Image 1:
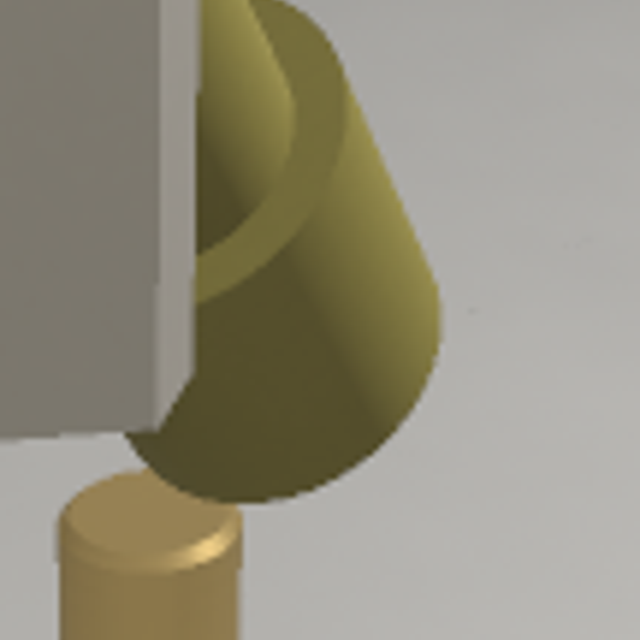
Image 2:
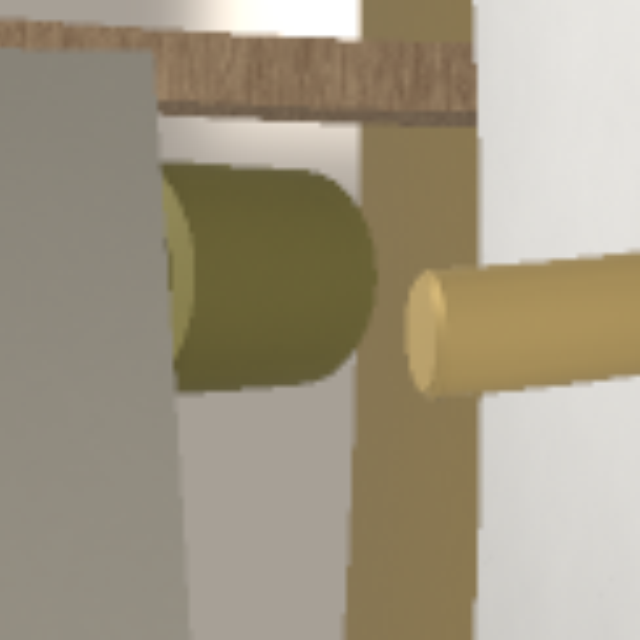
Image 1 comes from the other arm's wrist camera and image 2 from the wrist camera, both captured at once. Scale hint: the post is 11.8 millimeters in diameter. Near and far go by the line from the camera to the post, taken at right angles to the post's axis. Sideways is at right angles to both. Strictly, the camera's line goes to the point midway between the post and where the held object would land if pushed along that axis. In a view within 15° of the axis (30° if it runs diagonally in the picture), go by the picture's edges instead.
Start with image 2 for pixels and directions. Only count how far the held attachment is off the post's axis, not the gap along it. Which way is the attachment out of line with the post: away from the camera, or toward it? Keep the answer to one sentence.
It is out of line away from the camera.
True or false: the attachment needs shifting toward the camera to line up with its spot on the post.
True
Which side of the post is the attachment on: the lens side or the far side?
the far side
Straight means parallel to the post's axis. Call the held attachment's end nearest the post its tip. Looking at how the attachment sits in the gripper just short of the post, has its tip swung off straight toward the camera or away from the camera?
Its tip has swung 34° away from the camera.
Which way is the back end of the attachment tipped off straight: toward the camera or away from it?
The back end is tipped toward the camera.
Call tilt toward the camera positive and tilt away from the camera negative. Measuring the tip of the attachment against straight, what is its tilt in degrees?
-34°
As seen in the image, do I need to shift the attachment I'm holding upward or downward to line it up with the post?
downward
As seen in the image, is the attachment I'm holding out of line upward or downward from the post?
upward
